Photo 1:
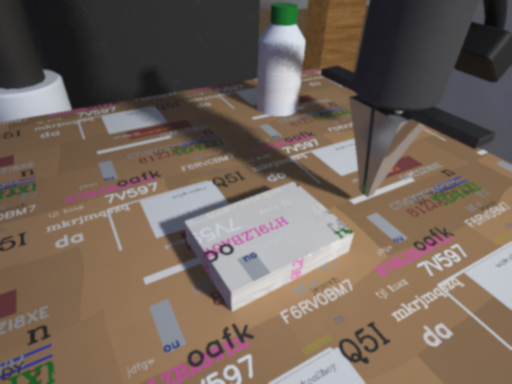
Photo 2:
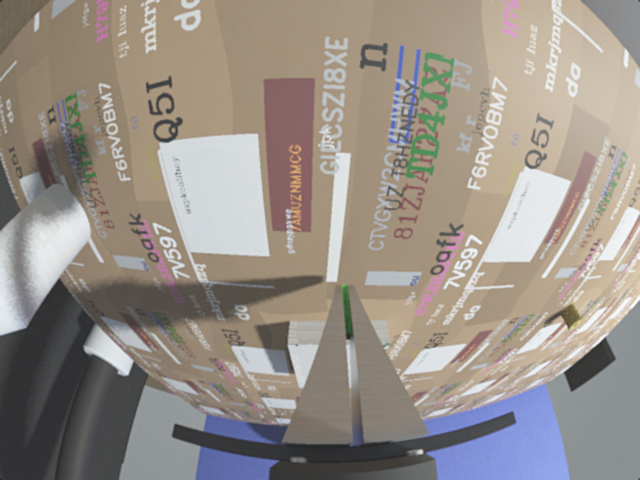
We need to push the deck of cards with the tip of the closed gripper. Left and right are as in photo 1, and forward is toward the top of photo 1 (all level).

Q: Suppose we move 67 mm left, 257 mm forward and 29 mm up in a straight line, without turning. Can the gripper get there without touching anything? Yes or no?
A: No
